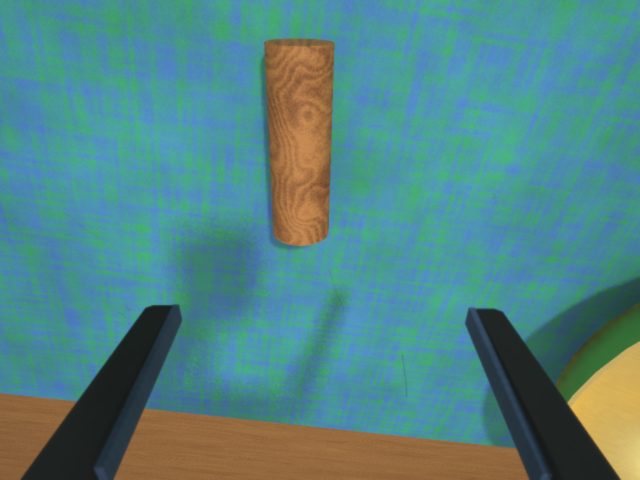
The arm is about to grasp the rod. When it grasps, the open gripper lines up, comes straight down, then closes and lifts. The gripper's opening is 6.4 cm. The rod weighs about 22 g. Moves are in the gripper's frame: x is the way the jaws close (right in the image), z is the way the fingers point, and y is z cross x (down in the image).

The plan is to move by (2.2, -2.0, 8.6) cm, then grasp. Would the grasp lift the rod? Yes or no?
No

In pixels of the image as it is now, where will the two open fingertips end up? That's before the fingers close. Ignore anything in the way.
(298, 119) and (469, 120)

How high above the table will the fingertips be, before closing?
1.5 cm
